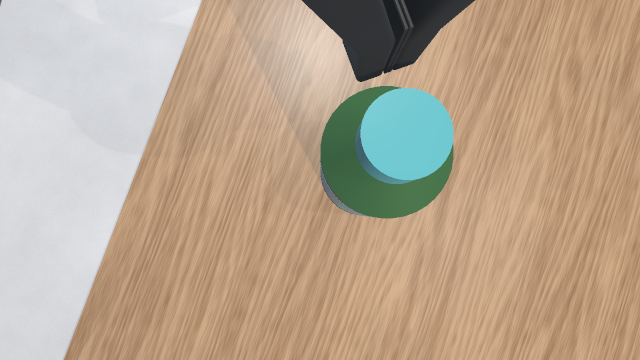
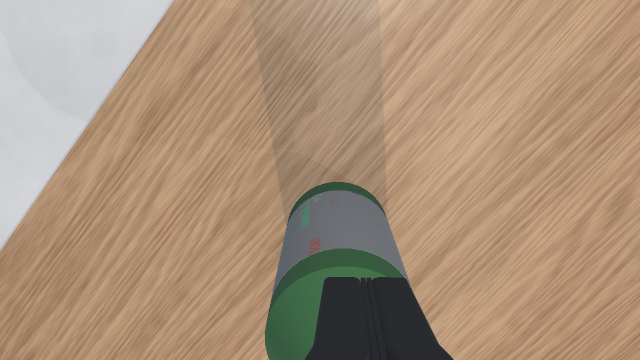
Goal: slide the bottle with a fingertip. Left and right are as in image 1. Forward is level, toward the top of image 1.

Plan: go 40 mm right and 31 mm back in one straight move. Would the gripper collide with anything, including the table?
Yes.
